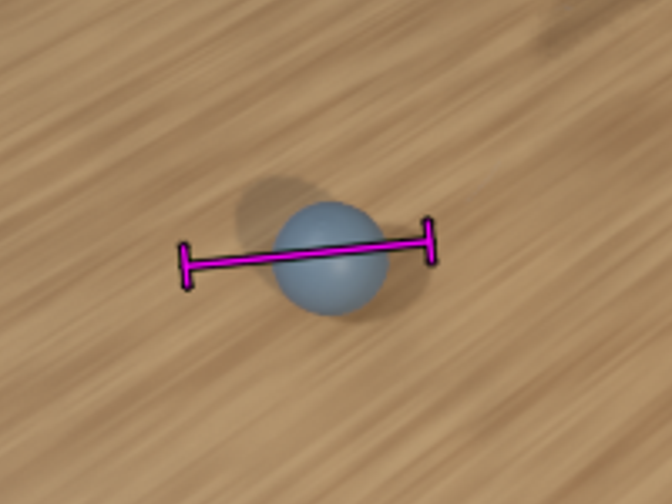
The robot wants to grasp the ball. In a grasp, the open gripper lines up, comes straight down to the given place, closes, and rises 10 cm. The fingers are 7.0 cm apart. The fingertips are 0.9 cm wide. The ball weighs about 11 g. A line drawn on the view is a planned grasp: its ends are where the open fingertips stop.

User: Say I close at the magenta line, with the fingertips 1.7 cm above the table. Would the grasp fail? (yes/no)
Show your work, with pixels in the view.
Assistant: Open fingertips: [185, 266] and [429, 241]
Way in: clear.
The fingers overlap it by 1.6 cm from their tips.
Width at the pads: 3.2 cm
Once gripped, the pads press on it about 5° from head-on.
Weight: about 11 g
Center of mass: [331, 258], 0.2 cm horizontally from the middle of where it's gripped
The pads can hold that.
Answer: no
